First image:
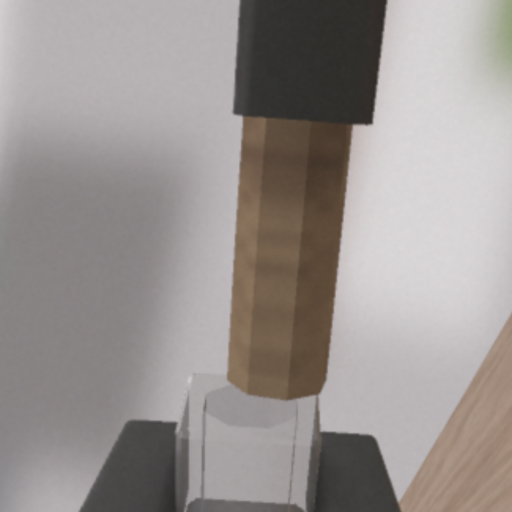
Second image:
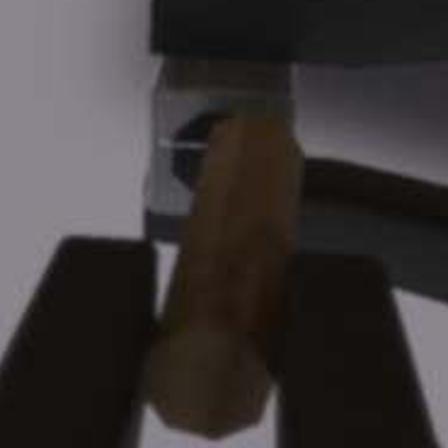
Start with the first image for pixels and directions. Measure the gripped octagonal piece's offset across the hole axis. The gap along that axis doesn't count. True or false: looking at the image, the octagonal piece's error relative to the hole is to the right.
True
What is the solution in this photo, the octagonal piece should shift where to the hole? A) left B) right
A
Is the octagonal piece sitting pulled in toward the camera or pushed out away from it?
Pulled in toward the camera, 3.2 mm.
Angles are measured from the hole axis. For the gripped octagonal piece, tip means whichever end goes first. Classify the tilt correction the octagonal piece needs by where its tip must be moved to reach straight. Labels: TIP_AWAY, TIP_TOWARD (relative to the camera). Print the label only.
TIP_AWAY
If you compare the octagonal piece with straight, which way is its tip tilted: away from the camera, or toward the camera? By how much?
Toward the camera, 4 degrees
